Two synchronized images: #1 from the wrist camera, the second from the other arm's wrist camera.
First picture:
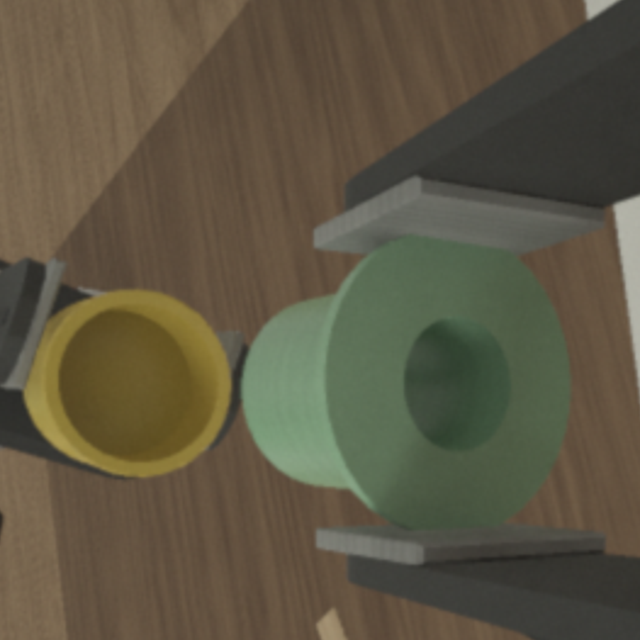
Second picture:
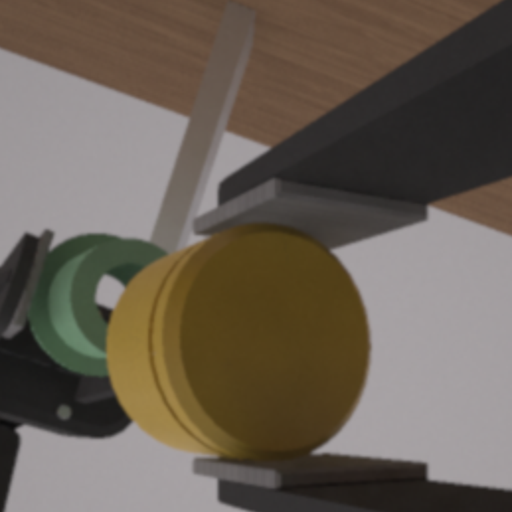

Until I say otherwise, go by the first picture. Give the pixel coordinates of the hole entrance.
[141, 383]

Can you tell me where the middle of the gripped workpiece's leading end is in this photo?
[328, 393]

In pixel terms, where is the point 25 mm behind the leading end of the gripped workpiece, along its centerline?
[435, 386]

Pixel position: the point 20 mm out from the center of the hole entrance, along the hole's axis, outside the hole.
[174, 384]

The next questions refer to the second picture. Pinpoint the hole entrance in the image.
[204, 352]

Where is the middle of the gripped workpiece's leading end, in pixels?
[132, 299]

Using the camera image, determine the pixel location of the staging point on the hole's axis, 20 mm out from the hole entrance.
[157, 359]

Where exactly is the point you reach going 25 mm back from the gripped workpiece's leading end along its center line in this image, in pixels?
[104, 304]

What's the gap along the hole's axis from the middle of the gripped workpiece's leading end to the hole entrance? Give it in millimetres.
44.5 mm

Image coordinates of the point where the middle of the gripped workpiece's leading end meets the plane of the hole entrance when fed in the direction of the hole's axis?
[226, 266]

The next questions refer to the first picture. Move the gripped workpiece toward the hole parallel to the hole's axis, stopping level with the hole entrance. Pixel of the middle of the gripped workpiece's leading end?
[223, 389]

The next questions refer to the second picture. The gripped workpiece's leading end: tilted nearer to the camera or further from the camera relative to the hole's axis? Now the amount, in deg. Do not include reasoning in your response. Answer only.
Nearer, 5 degrees

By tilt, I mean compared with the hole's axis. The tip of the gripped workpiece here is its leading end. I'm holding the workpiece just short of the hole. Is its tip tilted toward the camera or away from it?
Toward the camera.

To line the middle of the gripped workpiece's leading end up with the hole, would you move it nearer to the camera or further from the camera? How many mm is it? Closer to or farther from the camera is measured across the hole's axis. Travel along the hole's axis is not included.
Nearer, 7.5 mm

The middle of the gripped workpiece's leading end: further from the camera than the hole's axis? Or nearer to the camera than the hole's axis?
Further

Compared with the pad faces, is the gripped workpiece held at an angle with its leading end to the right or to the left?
Right

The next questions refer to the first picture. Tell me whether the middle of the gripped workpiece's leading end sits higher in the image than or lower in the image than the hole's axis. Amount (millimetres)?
Lower, 0.7 mm

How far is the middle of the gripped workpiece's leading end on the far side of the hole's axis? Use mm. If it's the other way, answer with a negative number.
14.4

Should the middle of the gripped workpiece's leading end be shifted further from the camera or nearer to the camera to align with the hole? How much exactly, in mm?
Nearer, 14.4 mm
